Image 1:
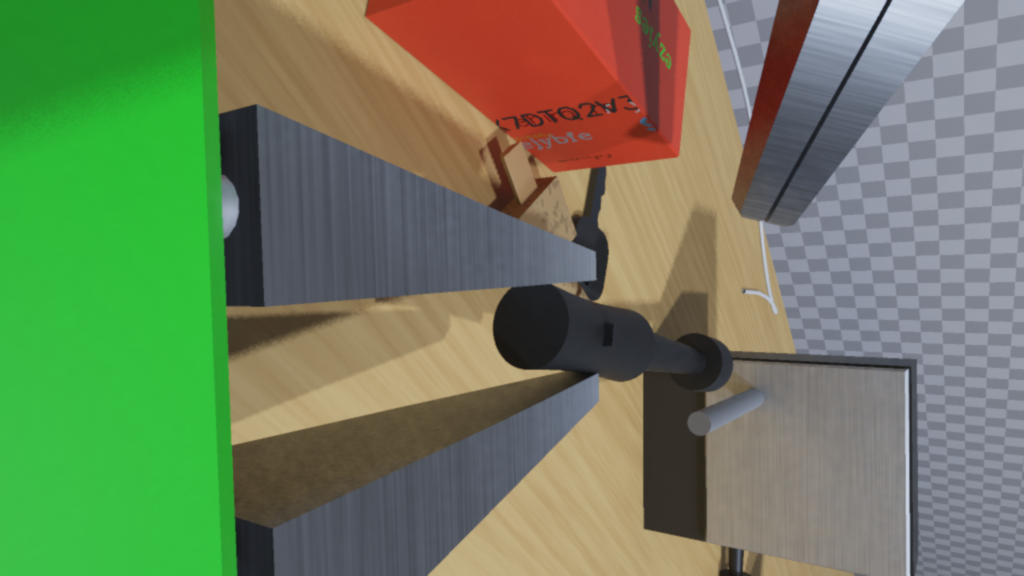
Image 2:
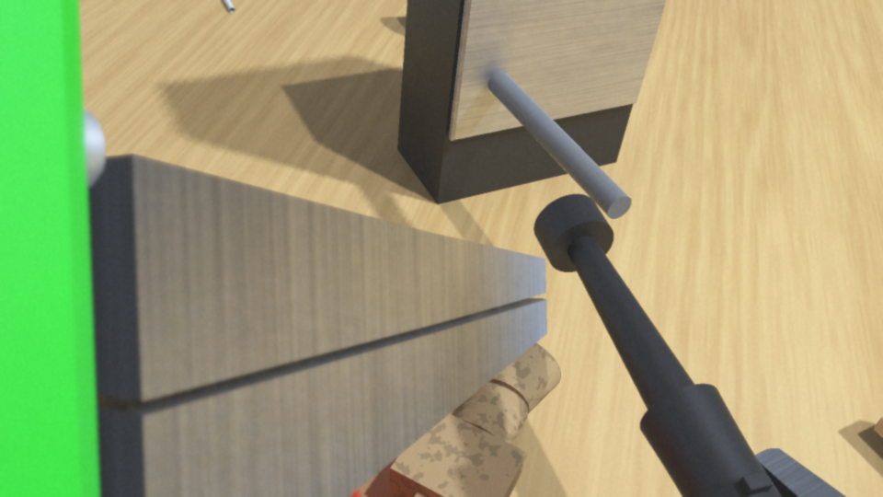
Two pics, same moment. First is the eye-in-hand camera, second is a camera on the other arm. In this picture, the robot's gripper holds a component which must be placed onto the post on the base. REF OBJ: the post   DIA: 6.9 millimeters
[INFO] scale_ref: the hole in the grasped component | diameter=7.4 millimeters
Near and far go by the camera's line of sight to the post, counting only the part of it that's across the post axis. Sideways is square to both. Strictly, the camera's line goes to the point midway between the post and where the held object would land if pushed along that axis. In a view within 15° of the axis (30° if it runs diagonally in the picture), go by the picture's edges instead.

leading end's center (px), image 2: (564, 219)
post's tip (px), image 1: (699, 423)
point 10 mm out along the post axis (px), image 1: (687, 429)
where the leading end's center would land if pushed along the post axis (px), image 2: (561, 215)
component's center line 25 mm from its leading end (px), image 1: (672, 356)
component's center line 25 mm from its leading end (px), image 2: (611, 296)
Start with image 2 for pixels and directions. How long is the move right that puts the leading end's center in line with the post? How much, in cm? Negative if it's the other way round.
1.12
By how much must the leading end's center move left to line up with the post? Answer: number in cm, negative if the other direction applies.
-1.12
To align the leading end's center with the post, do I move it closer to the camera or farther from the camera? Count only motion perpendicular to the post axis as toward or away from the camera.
farther
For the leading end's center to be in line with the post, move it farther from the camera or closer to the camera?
farther
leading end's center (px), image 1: (705, 364)
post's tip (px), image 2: (619, 207)
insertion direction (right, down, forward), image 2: [-0.44, -0.63, 0.64]
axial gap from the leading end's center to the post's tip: 0.13 cm
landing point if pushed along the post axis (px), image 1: (707, 363)
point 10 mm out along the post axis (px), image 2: (644, 233)
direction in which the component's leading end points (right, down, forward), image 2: [-0.29, -0.68, 0.68]
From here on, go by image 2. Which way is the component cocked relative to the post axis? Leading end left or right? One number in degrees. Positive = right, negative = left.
8
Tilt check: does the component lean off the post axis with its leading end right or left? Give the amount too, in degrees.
8° right
